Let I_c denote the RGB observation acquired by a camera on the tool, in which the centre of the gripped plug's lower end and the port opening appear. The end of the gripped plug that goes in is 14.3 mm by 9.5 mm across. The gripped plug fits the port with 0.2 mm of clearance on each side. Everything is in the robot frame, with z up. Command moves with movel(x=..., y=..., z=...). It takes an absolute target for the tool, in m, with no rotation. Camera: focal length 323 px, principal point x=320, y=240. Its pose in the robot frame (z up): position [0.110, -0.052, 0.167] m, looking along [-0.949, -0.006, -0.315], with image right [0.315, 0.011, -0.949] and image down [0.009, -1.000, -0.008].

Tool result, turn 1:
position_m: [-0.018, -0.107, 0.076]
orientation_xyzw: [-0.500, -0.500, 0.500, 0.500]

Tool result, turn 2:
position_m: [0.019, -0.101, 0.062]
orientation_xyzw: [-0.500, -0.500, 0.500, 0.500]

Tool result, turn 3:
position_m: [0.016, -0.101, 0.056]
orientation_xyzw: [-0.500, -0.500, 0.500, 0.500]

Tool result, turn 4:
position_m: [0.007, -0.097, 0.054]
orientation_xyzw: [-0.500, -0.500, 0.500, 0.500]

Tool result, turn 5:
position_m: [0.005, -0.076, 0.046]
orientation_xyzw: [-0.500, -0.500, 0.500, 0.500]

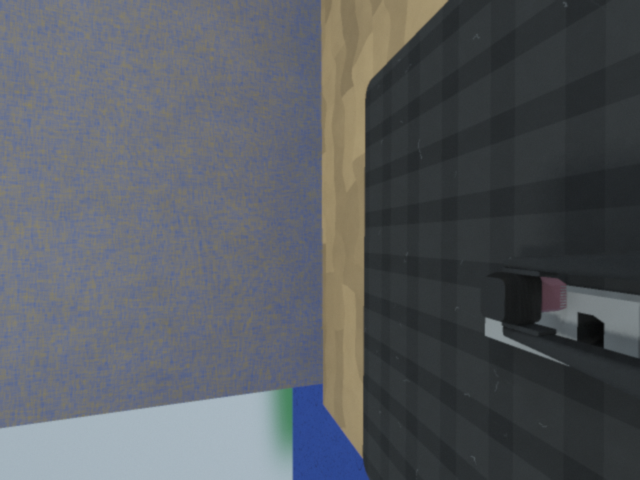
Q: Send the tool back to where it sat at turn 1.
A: movel(x=-0.018, y=-0.107, z=0.076)
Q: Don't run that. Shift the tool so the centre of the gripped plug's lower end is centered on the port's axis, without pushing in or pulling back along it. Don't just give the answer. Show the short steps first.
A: Now at [0.005, -0.076, 0.046]
Move by [0.012, -0.014, 0.000]
x: 0.005 + 0.012 = 0.017
y: -0.076 - 0.014 = -0.090
z: 0.046 + 0.000 = 0.046
Answer: movel(x=0.017, y=-0.090, z=0.046)
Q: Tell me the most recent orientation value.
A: [-0.500, -0.500, 0.500, 0.500]
